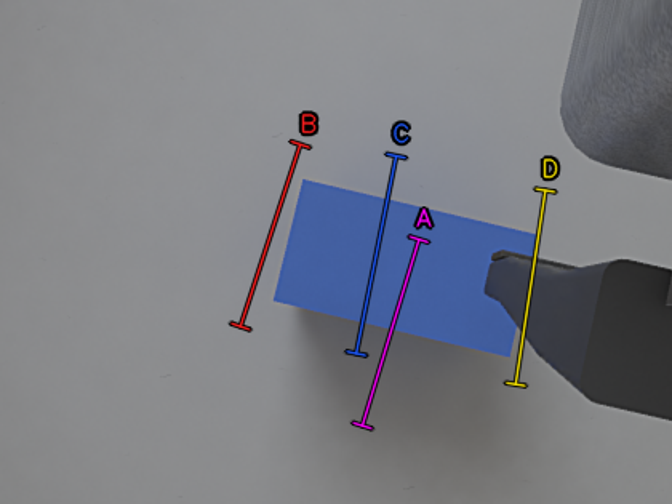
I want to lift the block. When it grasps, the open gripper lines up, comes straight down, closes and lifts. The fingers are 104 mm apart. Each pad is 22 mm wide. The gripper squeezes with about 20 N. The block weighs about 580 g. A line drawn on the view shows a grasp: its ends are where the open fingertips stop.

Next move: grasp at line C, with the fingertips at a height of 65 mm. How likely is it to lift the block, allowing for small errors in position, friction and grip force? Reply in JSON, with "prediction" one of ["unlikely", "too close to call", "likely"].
{"prediction": "likely"}
